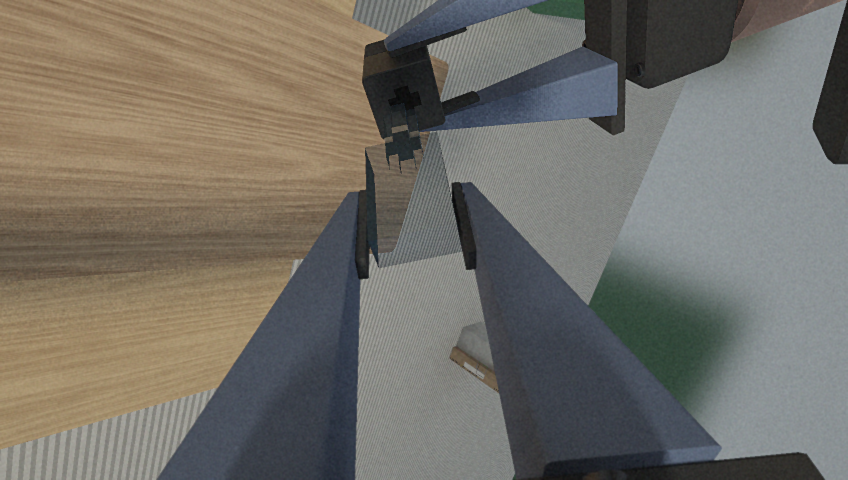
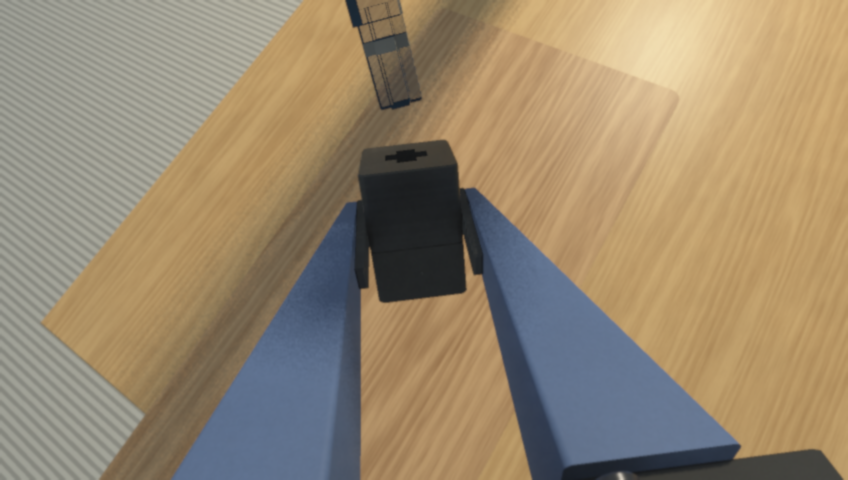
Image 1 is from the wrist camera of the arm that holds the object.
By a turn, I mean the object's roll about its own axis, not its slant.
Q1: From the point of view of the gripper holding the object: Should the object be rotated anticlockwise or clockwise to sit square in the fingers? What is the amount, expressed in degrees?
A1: 8.2 degrees clockwise
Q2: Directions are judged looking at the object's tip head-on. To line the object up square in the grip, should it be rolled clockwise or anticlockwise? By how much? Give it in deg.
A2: 8.2 degrees anticlockwise
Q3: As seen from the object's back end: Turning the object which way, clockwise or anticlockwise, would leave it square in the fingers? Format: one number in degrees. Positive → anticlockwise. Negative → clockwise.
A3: -8.2
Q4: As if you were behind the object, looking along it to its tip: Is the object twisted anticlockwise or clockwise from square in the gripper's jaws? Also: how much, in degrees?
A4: 8.2 degrees anticlockwise
